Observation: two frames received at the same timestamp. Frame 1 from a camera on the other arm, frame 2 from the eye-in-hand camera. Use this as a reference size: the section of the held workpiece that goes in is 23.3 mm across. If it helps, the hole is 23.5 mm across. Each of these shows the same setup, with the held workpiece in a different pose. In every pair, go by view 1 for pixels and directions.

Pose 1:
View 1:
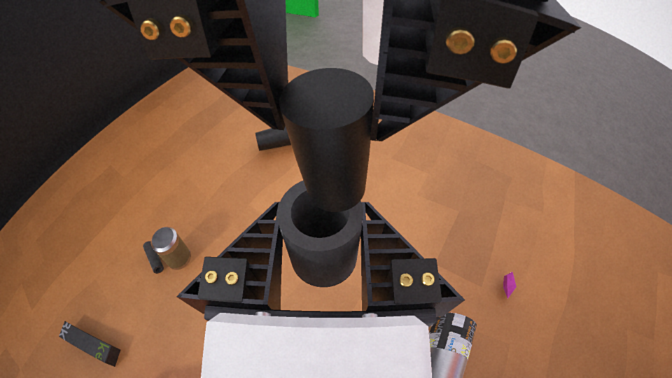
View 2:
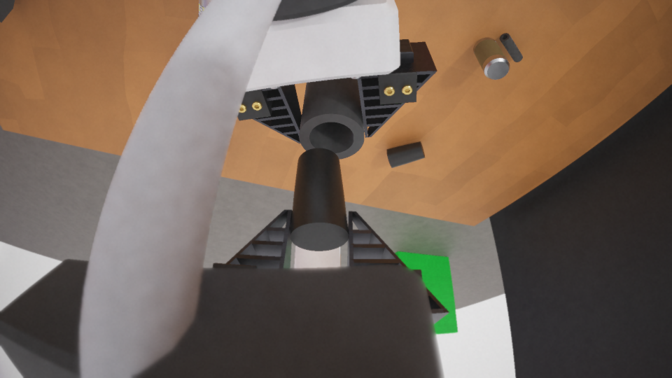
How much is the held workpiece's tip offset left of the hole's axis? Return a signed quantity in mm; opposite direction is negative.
-7

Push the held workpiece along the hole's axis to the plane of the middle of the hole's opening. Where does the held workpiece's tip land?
(336, 208)

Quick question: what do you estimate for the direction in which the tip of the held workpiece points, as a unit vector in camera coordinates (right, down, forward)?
[0.06, 0.55, 0.84]

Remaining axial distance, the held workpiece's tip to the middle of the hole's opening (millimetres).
15 mm

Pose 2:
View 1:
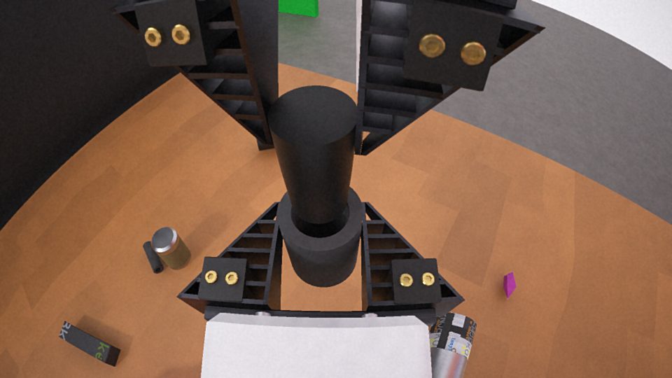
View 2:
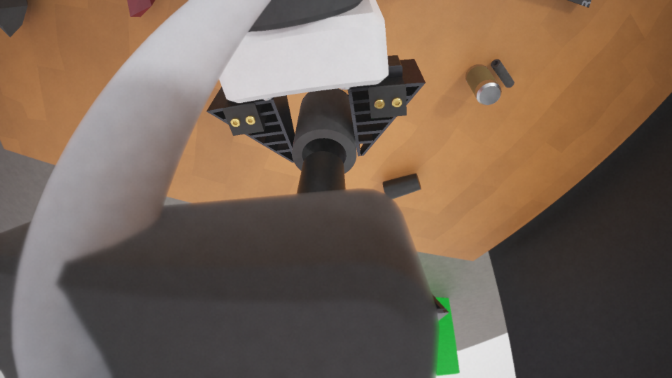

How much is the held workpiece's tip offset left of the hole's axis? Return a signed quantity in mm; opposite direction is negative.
0

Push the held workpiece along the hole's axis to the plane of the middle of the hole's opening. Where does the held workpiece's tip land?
(320, 211)

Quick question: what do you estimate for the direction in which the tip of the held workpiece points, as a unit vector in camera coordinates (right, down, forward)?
[0.00, 0.57, 0.82]

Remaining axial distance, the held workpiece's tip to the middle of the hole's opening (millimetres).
9 mm

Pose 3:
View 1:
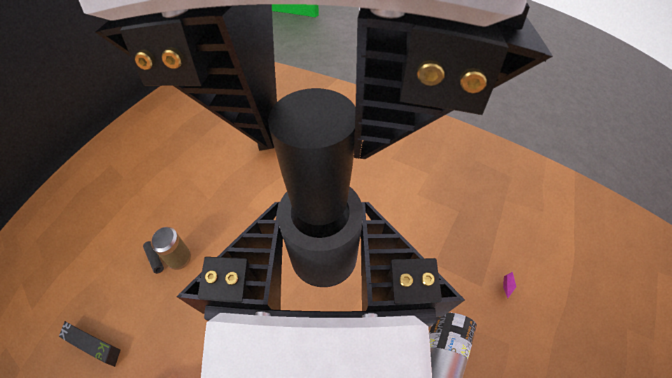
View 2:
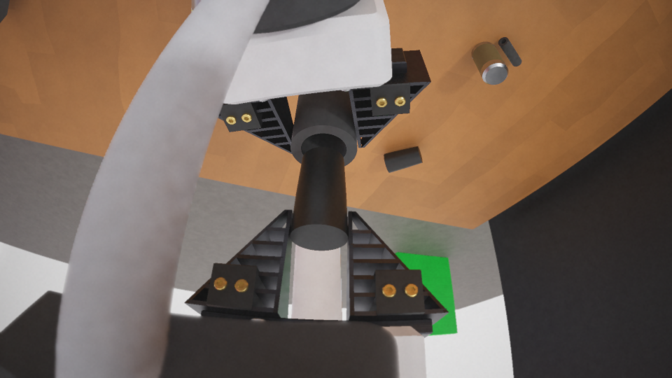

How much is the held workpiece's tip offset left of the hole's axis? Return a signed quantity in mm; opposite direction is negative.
0

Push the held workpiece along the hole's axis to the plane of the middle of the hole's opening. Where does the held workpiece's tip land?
(320, 211)

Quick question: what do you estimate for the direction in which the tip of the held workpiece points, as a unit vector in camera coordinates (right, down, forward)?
[0.00, 0.57, 0.82]

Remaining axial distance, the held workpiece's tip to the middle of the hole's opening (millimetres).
8 mm

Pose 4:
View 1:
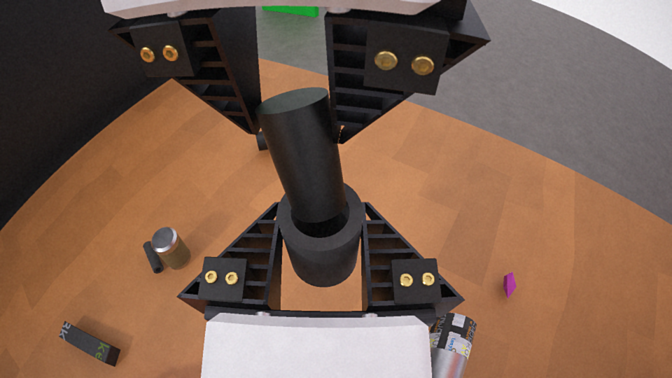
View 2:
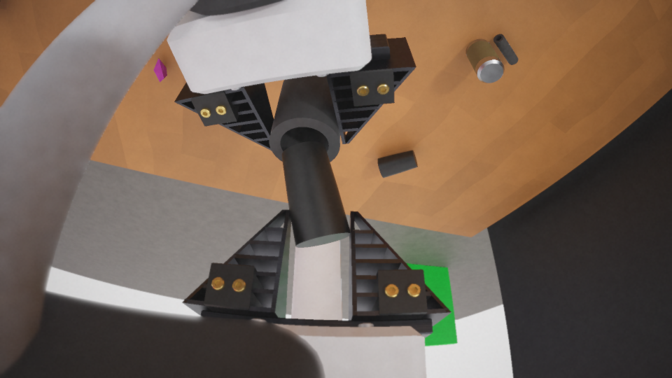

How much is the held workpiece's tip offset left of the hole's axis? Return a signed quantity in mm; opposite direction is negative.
0

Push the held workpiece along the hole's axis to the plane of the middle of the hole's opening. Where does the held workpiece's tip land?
(320, 211)

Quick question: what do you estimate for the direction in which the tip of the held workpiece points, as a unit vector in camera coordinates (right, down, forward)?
[0.19, 0.83, 0.53]

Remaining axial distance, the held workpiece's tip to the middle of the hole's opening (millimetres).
5 mm

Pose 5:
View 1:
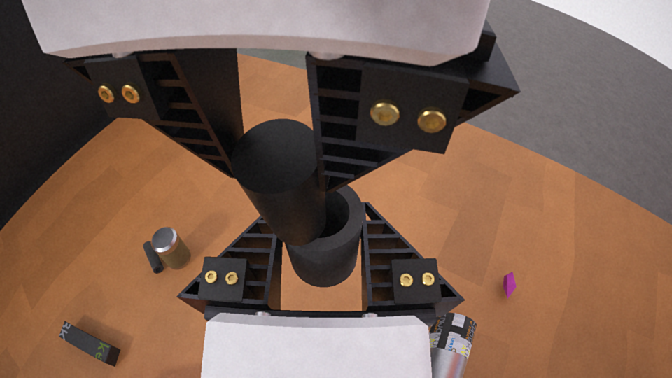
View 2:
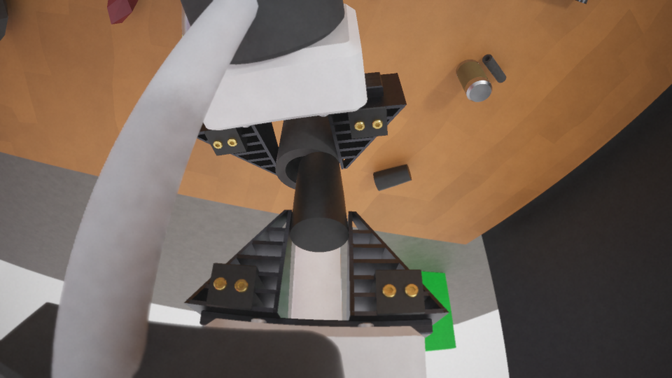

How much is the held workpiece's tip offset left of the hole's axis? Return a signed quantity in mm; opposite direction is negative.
9

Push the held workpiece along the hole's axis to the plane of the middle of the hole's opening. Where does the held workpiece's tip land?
(299, 224)

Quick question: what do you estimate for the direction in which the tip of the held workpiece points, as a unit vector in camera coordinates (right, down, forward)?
[0.05, 0.49, 0.87]

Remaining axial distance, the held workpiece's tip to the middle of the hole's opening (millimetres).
4 mm
